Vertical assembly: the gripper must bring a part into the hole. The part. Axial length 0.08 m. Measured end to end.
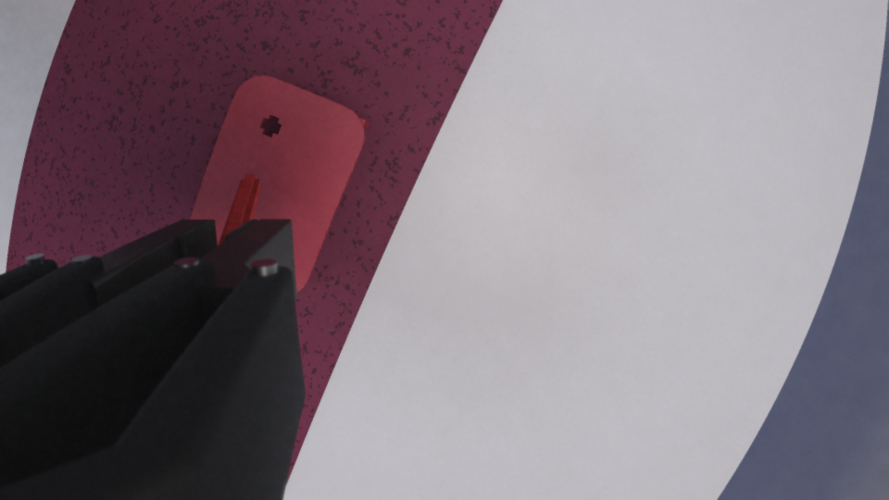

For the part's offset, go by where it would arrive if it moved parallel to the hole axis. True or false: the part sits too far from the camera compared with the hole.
True
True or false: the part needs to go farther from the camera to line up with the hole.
False
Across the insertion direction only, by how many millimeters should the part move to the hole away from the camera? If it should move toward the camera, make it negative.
-3.4 mm
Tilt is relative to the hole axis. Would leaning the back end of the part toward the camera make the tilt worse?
Yes
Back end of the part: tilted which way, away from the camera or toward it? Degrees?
Toward the camera, 11°
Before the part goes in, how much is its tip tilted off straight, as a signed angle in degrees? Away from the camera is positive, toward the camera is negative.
+11°
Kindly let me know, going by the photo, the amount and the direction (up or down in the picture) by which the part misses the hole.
Down, 23.0 mm
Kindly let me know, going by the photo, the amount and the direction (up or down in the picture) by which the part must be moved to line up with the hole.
Up, 23.0 mm
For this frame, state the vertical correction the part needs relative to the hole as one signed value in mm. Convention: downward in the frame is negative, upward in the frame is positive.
+23.0 mm
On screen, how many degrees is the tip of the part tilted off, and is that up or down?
17°, up
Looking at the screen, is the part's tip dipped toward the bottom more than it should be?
No
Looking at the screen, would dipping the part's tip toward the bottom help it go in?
Yes
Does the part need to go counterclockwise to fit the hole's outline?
No
